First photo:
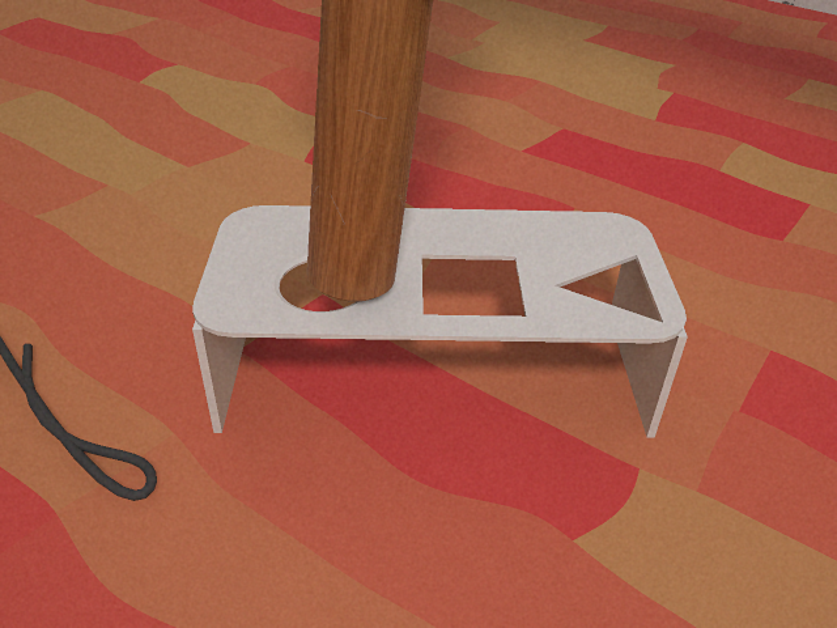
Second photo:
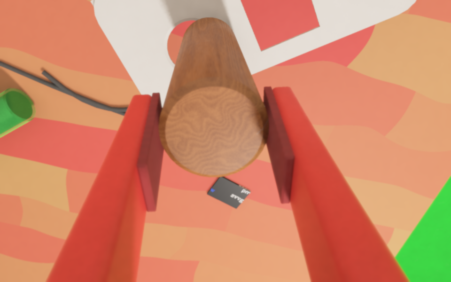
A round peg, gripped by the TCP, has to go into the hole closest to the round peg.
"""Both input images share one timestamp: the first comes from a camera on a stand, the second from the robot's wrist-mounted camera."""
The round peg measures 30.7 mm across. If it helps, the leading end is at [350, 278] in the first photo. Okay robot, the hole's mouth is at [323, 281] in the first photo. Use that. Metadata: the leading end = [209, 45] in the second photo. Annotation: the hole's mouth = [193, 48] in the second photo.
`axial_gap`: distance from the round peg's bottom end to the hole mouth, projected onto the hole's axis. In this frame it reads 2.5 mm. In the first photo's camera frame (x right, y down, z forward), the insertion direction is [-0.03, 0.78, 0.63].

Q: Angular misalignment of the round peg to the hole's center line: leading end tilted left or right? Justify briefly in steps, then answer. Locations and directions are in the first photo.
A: Leading end at [350, 278]
50 mm back along its center line: [363, 147]
If it were straight, that would be at [346, 149]
The difference has a component of 17.3 px right
At about 3.24 px/mm, that's 17.3 / 3.24 = 5.3 mm
Its back end leans asin(5.3 / 50) = 6° that way, so its leading end points left
So: left
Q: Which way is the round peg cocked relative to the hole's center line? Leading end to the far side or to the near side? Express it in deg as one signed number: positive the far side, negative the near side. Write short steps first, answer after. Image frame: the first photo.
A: Leading end at [350, 278]
50 mm back along its center line: [363, 147]
If it were straight, that would be at [346, 149]
The difference has a component of 2.2 px to the far side
At about 1.53 px/mm, that's 2.2 / 1.53 = 1.4 mm
Its back end leans asin(1.4 / 50) = 2° that way, so its leading end points to the near side
So: -2
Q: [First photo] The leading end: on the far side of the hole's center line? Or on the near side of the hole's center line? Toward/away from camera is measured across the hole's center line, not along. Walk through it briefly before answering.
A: The first photo: leading end at [350, 278], hole at [323, 281]
The second photo: leading end at [209, 45], hole at [193, 48]
Let g be the gap along the axis, d the offset away from the first photo's camera, and s the offset to the right in the first photo
s ≈ 9.5 mm
In the first photo it looks 0.5 mm out along the axis: 0.8 g + 0.61 d - 0.01 s = 0.5
In the second photo it looks -4.9 mm out along the axis: 0.31 g - 0.59 d - 0.74 s = -4.9
Solving: g = 2.5 mm, d = -2.3 mm
So: near side
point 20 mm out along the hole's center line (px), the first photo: [320, 234]
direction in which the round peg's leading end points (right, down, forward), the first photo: [-0.14, 0.80, 0.59]
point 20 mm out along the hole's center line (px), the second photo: [189, 59]
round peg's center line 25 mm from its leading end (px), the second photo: [210, 55]
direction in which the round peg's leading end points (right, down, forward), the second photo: [-0.04, -0.43, 0.90]
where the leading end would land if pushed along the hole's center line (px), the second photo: [209, 43]
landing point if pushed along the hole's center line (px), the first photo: [351, 284]
